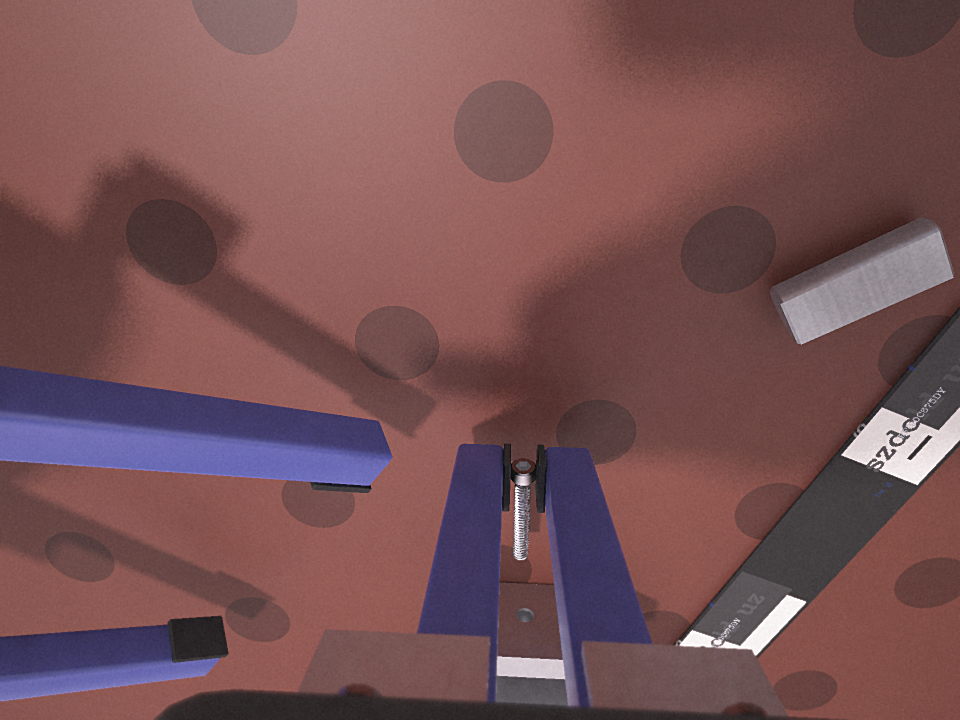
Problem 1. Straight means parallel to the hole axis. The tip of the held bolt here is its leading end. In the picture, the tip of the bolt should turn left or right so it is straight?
left

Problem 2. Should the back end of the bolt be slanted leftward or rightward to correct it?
It should be slanted rightward.

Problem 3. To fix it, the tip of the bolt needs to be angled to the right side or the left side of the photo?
It needs to be angled to the left side.

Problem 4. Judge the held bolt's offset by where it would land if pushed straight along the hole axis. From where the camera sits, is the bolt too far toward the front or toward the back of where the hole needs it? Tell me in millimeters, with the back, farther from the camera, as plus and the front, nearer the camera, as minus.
+0.8 mm

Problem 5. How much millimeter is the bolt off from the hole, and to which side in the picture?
2.4 mm to the left

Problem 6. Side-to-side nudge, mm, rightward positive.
2.4 mm

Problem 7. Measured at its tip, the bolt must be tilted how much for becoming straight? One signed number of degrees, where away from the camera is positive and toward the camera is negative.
-4°

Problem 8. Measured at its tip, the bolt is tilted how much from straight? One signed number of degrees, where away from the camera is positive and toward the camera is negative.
+4°
